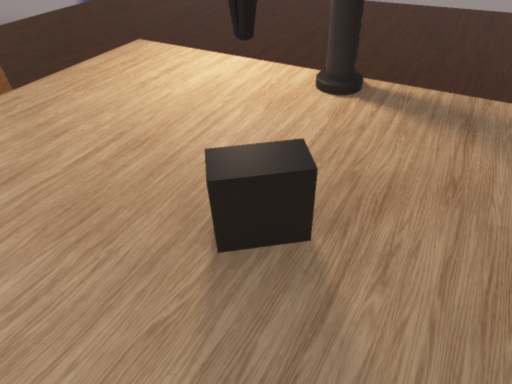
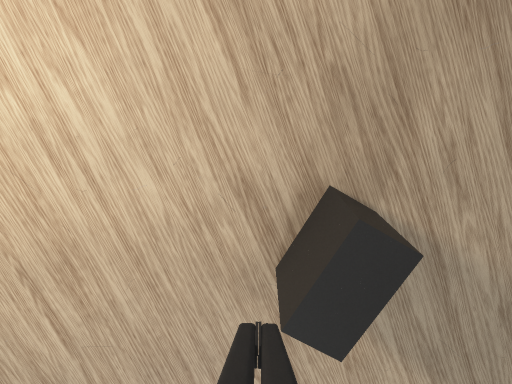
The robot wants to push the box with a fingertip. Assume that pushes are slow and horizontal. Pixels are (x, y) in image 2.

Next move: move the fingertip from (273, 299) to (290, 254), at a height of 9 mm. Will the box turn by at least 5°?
Yes.
